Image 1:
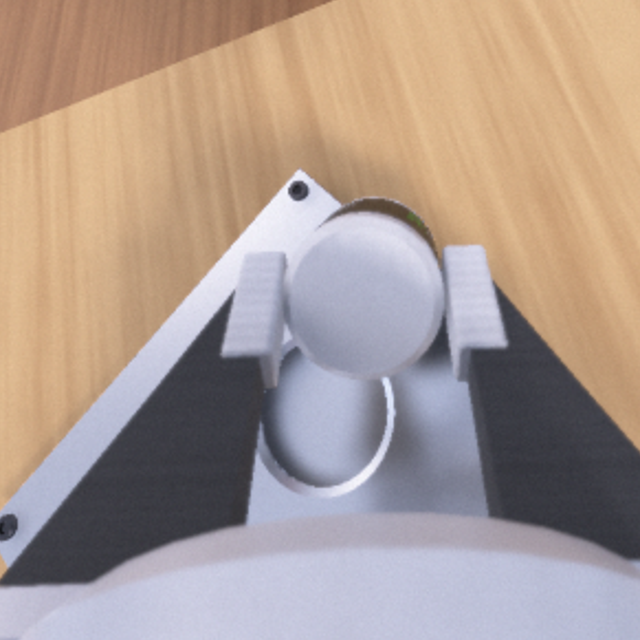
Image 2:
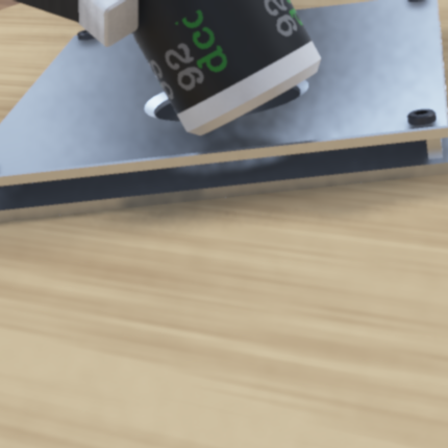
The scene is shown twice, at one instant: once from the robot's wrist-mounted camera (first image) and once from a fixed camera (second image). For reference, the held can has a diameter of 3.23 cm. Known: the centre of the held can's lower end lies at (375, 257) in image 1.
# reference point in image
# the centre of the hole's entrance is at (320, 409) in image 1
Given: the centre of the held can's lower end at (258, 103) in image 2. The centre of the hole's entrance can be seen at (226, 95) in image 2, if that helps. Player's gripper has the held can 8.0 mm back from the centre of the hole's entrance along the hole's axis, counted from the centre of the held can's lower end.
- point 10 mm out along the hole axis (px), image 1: (306, 412)
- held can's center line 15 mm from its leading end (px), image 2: (223, 40)
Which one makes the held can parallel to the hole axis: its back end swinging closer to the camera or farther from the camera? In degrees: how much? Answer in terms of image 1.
14° farther
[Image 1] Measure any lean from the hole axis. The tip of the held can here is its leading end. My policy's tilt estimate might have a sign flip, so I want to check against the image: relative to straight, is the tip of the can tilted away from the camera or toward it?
The tip is tilted away from the camera.
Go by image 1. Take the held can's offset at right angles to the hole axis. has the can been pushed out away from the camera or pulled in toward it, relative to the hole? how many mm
pulled in toward the camera, 9.4 mm
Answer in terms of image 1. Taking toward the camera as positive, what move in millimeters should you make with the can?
-9.4 mm
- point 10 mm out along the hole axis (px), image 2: (220, 55)
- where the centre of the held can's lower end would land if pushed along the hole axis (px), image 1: (382, 262)
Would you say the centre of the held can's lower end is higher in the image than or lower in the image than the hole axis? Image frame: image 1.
higher
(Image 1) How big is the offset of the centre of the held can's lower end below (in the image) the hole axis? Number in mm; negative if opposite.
-39.5
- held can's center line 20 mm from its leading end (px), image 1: (369, 275)
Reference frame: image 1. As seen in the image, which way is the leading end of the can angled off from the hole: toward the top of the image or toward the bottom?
top
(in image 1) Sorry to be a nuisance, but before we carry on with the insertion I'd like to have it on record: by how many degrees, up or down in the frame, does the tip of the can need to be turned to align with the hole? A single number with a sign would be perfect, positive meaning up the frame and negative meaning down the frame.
-19°
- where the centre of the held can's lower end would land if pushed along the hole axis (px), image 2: (263, 139)
